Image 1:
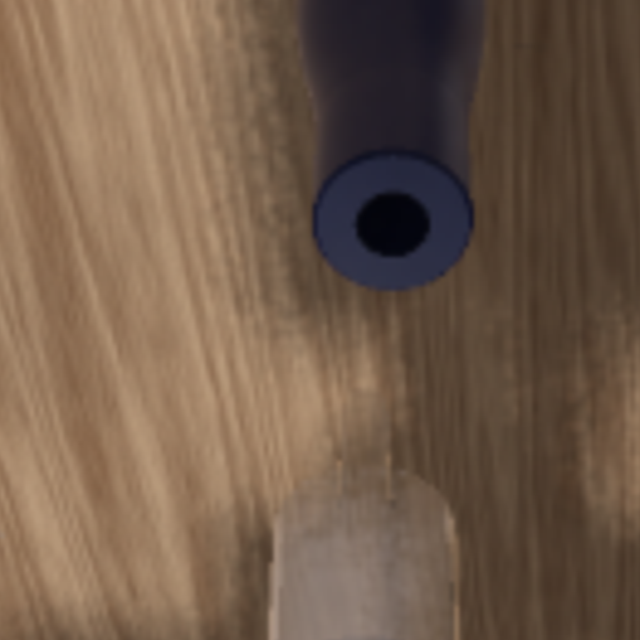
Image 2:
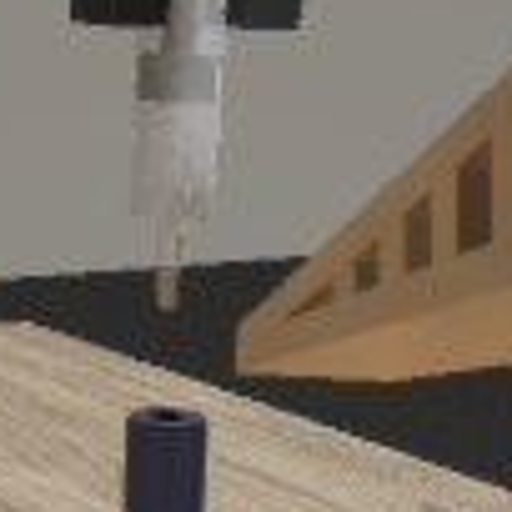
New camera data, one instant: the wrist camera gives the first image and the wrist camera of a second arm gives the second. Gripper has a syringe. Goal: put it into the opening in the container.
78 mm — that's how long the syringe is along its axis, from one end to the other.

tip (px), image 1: (365, 406)
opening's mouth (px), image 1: (392, 225)
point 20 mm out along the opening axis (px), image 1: (394, 391)
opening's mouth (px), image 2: (167, 416)
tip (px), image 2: (166, 306)
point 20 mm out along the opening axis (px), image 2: (173, 280)
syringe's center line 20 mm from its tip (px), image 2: (173, 168)
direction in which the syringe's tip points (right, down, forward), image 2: [-0.05, 0.94, 0.33]
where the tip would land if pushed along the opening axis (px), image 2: (161, 407)
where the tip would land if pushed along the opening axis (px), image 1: (366, 282)
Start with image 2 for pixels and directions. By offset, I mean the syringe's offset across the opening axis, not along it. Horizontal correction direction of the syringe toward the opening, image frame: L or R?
R
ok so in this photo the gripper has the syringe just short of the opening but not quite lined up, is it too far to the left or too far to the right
too far to the left
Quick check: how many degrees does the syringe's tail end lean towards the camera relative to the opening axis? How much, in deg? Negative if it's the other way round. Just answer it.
0
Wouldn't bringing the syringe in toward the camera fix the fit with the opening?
Yes
